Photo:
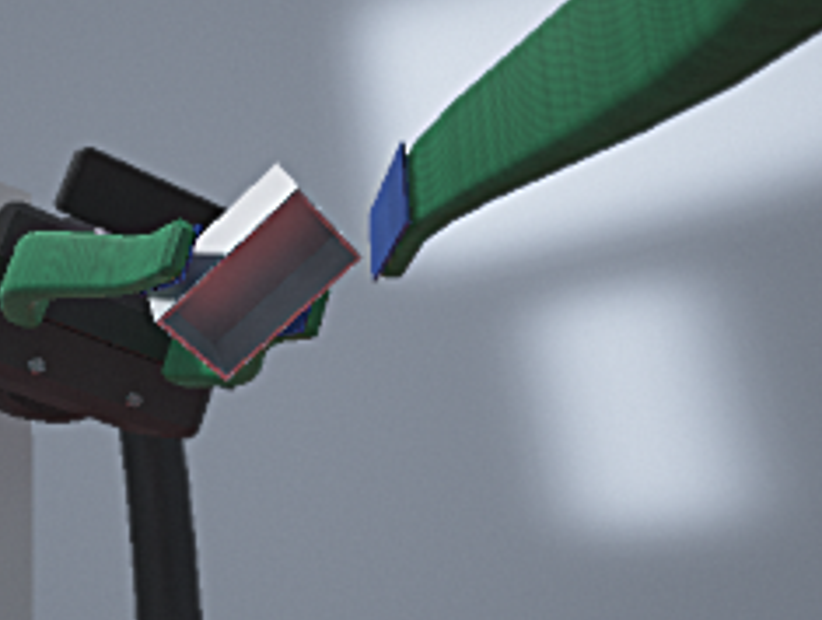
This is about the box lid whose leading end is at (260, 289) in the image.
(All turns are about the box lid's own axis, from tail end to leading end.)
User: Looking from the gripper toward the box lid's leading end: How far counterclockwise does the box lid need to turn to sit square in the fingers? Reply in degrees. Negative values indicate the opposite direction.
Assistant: -19
